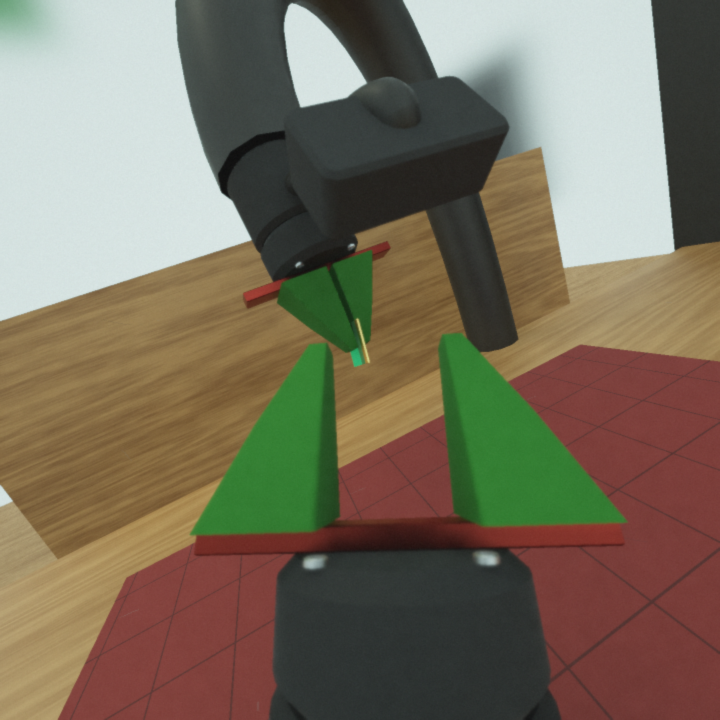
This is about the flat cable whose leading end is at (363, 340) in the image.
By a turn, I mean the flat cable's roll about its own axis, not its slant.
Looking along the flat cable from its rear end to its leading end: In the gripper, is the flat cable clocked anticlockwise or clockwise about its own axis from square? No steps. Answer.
anticlockwise

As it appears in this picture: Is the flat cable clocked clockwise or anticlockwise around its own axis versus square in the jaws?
clockwise
